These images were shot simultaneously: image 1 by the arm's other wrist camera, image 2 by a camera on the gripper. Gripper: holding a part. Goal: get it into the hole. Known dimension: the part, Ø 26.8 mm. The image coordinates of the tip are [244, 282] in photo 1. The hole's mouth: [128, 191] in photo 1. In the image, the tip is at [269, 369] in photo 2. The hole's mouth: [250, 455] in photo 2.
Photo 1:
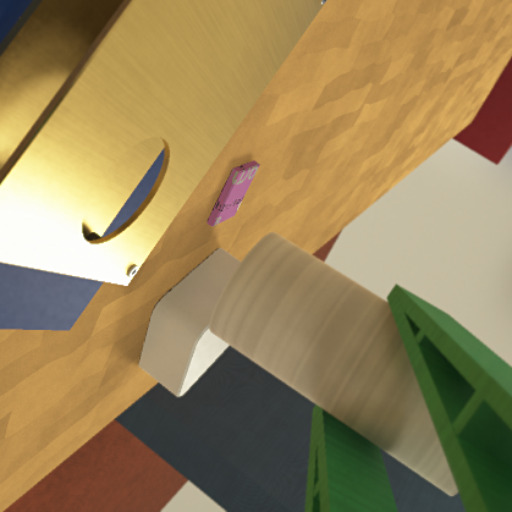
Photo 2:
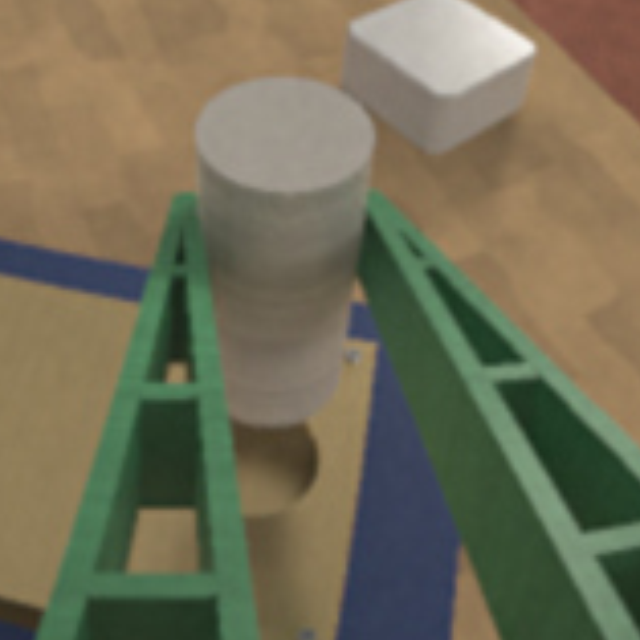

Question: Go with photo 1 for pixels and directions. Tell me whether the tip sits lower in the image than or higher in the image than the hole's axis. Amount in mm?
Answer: 1.5 mm lower
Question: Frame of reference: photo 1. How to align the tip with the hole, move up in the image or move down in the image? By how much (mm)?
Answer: 1.5 mm up
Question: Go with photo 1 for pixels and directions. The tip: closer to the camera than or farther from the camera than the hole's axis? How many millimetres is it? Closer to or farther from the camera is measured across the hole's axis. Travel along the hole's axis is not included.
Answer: 2.0 mm closer
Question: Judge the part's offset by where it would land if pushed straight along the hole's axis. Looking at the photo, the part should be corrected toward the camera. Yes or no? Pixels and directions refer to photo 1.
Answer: No
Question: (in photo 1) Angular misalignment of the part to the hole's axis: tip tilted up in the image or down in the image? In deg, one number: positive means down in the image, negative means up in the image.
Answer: +2
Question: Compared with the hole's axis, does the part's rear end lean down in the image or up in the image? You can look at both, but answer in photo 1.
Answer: up
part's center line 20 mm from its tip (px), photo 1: [318, 330]
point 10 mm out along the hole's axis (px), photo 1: [159, 213]
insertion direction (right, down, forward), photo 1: [-0.81, -0.53, 0.26]
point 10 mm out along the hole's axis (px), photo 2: [253, 432]
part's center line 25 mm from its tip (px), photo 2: [275, 285]
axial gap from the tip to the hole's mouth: 37.3 mm
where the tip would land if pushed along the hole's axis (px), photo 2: [254, 464]
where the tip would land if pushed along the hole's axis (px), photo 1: [121, 194]
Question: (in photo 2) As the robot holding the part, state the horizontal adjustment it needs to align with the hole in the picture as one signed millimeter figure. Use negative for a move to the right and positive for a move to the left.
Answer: +1.3 mm
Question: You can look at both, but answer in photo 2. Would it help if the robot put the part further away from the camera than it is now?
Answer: Yes
